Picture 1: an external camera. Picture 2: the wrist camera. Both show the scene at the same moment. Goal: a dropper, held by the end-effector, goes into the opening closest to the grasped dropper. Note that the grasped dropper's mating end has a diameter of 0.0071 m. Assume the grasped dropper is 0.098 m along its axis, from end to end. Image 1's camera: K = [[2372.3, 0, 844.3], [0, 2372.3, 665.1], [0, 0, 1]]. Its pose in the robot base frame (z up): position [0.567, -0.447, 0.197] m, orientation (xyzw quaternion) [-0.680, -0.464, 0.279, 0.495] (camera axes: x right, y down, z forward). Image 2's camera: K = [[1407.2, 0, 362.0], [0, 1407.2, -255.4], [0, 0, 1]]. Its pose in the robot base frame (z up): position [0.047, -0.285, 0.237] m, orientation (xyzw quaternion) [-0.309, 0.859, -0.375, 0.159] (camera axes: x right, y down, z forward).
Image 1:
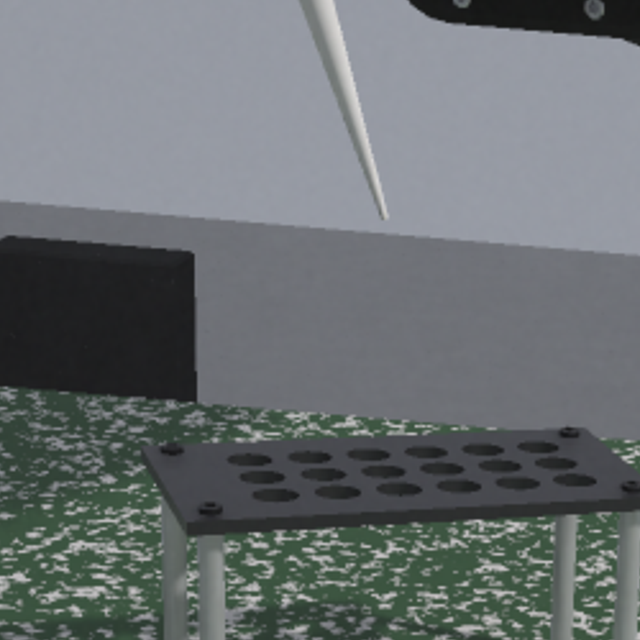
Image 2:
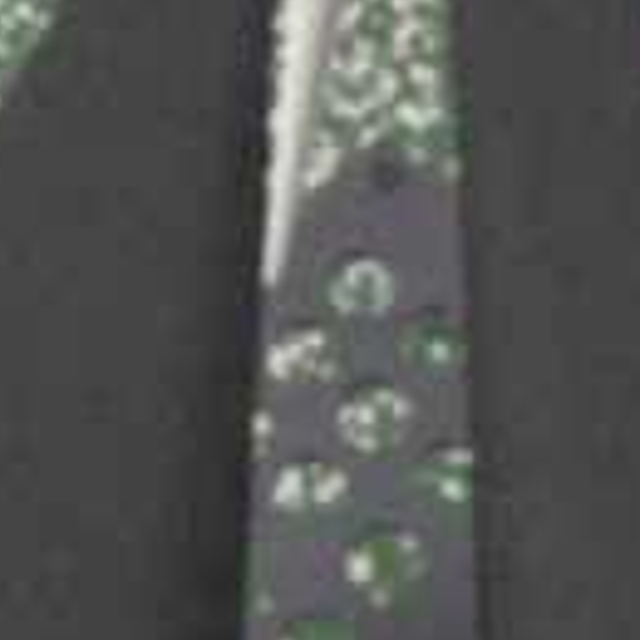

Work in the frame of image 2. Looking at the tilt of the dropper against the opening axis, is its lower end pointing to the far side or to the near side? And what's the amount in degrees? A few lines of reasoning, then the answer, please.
Lower end at [273, 278]
30 mm back along its center line: [313, 41]
If it were straight, that would be at [243, 106]
The difference has a component of 60.2 px to the far side
At about 9.56 px/mm, that's 60.2 / 9.56 = 6.3 mm
Its back end leans asin(6.3 / 30) = 12° that way, so its lower end points to the near side
Answer: 12 degrees to the near side
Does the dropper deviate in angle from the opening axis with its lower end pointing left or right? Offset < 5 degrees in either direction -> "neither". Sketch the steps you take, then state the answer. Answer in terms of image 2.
Lower end at [273, 278]
30 mm back along its center line: [313, 41]
If it were straight, that would be at [243, 106]
The difference has a component of 81.7 px right
At about 11.5 px/mm, that's 81.7 / 11.5 = 7.1 mm
Its back end leans asin(7.1 / 30) = 14° that way, so its lower end points left
Answer: Left
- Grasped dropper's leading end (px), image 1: [384, 218]
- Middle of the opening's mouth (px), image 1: [383, 471]
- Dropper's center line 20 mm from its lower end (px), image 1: [354, 122]
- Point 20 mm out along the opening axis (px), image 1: [384, 377]
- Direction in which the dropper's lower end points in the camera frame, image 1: [0.20, 0.85, 0.49]
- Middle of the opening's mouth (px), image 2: [309, 491]
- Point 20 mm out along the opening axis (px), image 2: [297, 423]
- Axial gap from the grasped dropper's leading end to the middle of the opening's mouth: 52.5 mm
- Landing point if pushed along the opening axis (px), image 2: [308, 485]
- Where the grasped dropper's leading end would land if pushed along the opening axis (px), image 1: [381, 472]
